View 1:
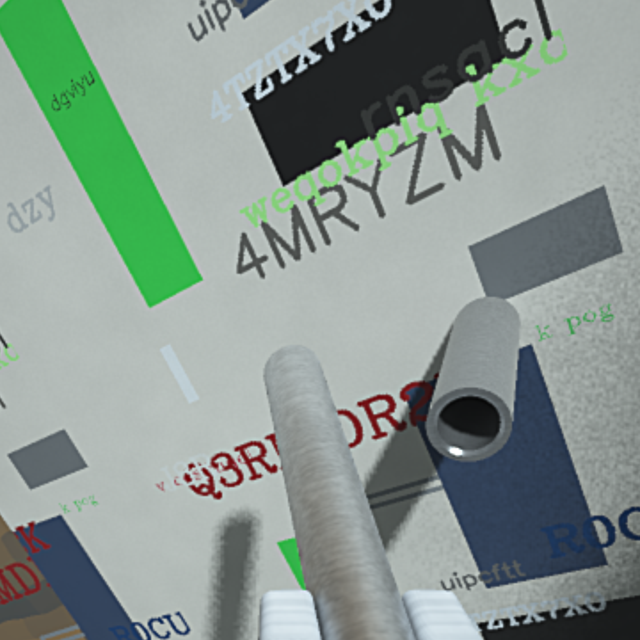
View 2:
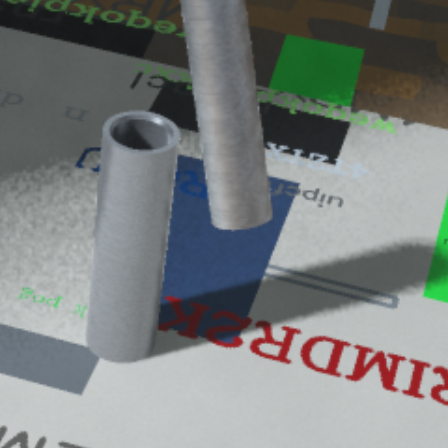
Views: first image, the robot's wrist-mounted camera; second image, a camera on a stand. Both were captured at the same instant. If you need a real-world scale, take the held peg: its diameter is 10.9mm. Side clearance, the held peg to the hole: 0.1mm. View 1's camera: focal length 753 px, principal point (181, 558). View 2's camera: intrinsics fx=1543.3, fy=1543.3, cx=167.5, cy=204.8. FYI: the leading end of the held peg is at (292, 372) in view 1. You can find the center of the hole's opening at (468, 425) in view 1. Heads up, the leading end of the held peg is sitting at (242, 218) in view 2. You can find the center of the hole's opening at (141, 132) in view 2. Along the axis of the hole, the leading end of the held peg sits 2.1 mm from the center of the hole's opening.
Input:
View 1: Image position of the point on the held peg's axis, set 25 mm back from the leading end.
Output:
(309, 437)
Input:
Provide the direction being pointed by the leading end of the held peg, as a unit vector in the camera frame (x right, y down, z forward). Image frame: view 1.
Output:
[0.00, -0.62, 0.78]
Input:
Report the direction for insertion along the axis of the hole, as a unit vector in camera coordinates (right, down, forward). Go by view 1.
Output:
[0.36, -0.56, 0.74]
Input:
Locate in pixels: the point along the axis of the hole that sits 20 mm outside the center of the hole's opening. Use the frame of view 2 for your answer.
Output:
(150, 41)
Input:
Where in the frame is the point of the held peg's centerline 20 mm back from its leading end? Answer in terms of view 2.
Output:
(227, 111)
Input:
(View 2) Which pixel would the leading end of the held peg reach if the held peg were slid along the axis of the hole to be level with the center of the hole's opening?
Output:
(240, 228)
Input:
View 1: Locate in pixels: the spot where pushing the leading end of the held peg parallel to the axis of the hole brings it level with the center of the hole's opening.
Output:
(294, 368)
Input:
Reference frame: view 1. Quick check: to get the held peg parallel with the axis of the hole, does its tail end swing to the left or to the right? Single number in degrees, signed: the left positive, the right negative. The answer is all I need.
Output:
+21
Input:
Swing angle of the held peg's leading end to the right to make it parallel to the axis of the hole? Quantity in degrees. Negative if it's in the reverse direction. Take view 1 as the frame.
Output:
+21
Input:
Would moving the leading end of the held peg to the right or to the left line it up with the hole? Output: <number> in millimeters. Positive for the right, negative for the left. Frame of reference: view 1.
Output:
+33.8
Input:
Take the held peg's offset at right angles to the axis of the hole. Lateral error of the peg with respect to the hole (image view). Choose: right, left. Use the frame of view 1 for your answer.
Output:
Left
